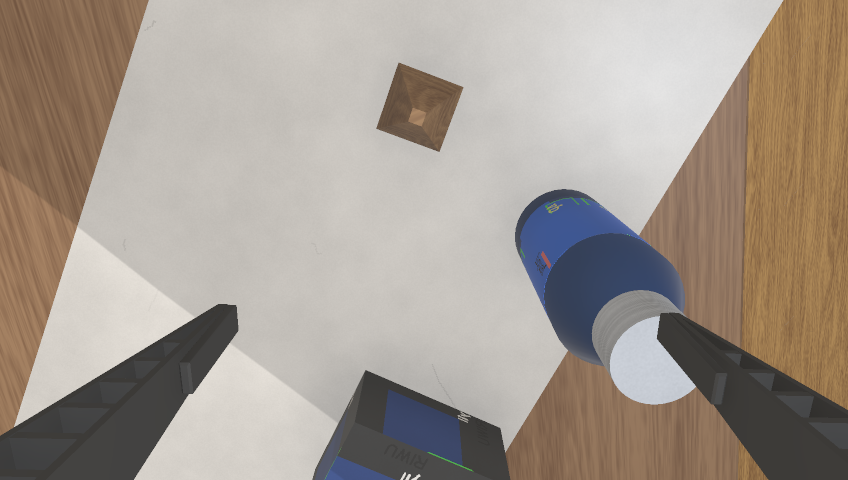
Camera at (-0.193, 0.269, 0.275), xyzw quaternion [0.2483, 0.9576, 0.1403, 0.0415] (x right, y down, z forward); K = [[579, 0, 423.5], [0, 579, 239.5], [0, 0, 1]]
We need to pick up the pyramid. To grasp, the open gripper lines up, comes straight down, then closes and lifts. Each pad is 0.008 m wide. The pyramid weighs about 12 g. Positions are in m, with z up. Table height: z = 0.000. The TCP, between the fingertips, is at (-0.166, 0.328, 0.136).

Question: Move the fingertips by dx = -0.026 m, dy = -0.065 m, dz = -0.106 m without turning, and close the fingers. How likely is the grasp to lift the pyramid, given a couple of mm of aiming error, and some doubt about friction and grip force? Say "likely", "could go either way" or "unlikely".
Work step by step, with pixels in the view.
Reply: Open fingertips: (283, 48) and (556, 53)
Their height above the table: 0.030 m
Way in: clear.
Between the pads: nothing. They close 0.011 m to the side of it.
Answer: unlikely
